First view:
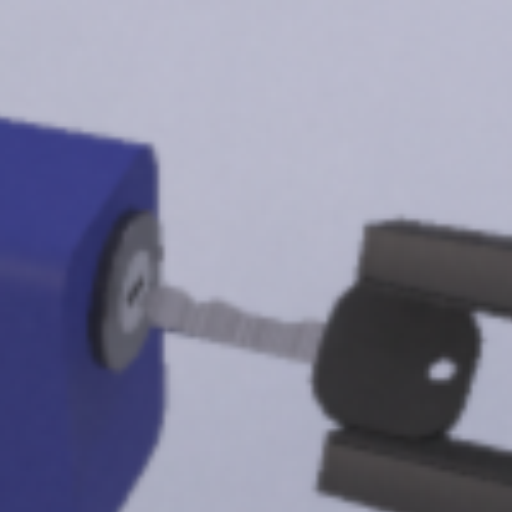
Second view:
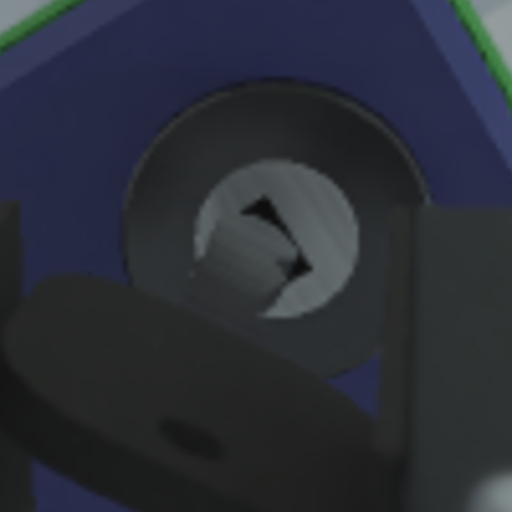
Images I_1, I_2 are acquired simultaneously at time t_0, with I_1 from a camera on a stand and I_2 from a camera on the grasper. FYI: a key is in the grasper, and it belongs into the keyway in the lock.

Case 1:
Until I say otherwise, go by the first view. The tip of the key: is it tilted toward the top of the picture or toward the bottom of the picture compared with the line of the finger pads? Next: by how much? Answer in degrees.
0°
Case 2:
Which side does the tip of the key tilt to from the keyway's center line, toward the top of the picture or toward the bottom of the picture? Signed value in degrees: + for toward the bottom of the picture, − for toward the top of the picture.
-1
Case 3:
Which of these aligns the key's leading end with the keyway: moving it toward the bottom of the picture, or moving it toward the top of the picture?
Up
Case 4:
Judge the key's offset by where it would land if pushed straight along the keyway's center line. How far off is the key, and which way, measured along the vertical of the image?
1.4 mm toward the bottom
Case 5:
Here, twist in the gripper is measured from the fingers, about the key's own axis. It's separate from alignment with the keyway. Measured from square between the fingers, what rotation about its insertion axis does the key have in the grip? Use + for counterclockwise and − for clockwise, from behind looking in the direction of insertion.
-26°
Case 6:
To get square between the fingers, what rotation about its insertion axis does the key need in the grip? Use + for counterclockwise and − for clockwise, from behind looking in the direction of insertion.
26°
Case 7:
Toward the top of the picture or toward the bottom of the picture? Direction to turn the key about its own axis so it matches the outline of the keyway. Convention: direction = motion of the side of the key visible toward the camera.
Up
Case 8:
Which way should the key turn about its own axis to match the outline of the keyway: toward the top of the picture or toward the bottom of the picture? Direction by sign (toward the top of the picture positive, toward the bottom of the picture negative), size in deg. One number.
33
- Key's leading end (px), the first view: (142, 302)
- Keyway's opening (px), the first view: (135, 291)
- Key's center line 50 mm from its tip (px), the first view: (458, 374)
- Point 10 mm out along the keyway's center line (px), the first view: (196, 303)
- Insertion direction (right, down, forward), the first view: [-0.95, -0.17, 0.28]
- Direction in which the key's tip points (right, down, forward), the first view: [-0.94, -0.19, 0.29]
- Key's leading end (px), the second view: (259, 232)
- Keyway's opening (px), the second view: (276, 240)
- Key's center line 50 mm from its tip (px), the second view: (174, 482)
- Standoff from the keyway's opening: 1.8 mm
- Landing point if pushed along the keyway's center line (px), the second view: (260, 226)
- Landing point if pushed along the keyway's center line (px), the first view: (131, 300)
